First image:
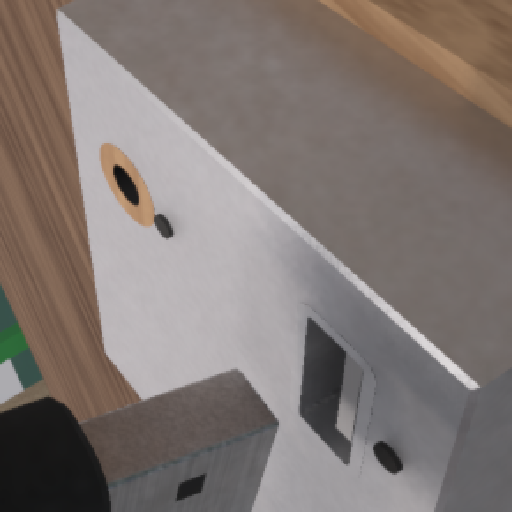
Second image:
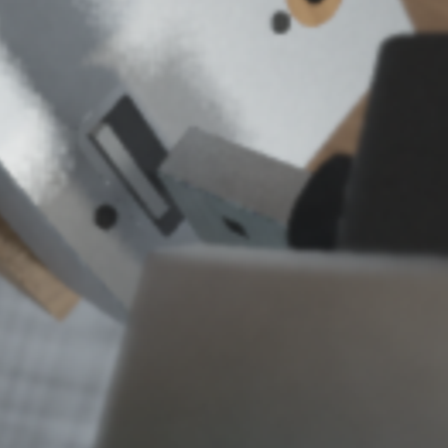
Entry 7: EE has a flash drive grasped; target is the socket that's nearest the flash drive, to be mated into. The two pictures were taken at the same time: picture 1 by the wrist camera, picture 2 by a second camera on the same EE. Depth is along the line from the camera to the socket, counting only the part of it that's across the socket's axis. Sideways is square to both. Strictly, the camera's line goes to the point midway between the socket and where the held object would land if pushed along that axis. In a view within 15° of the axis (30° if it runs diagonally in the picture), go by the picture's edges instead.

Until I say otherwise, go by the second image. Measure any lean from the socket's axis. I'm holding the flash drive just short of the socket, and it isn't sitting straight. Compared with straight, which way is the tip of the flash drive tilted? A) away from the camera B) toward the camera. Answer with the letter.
B
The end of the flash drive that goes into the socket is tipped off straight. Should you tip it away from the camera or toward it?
away
